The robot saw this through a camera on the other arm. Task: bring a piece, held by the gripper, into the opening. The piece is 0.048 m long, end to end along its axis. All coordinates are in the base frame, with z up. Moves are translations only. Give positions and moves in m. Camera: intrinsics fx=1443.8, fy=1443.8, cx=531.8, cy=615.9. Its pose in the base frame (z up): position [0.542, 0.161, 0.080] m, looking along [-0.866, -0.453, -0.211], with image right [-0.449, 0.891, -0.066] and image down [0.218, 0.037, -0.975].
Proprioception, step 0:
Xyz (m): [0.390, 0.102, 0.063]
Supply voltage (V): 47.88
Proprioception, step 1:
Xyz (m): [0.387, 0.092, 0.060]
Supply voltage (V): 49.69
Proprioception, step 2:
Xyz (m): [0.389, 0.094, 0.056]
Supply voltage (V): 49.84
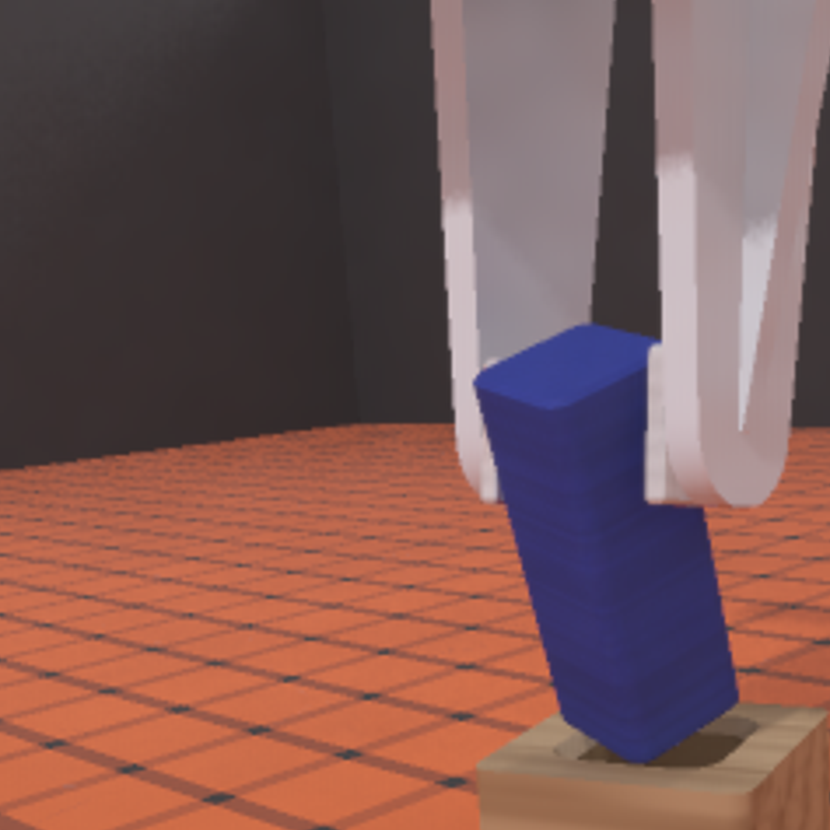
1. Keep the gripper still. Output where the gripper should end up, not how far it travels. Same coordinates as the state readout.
[0.389, 0.094, 0.056]

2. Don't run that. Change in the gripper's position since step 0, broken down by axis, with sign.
[-0.001, -0.008, -0.007]

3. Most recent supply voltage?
49.84 V
